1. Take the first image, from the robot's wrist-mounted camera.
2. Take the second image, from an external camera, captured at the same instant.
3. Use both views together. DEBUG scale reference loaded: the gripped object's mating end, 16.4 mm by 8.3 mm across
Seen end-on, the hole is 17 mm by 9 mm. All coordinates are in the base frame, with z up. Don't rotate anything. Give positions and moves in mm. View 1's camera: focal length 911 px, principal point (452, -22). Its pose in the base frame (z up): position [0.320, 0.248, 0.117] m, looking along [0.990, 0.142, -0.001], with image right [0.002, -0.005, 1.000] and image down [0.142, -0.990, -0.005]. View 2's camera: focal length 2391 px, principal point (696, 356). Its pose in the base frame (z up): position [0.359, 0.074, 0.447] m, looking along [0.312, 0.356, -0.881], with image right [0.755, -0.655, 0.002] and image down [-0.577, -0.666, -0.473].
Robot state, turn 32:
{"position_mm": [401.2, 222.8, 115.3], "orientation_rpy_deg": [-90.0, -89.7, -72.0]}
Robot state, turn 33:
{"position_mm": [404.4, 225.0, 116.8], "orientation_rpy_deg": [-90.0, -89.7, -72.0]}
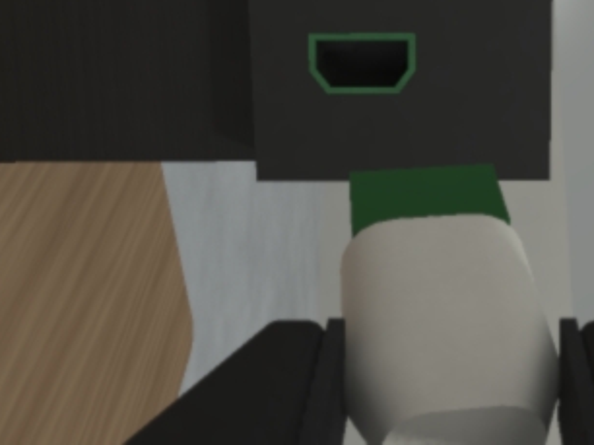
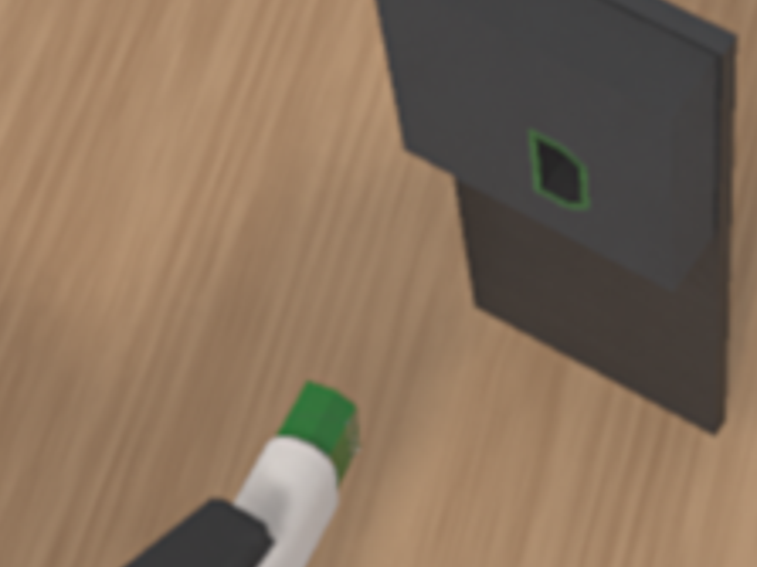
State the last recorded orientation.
[-90.0, -89.7, -72.0]
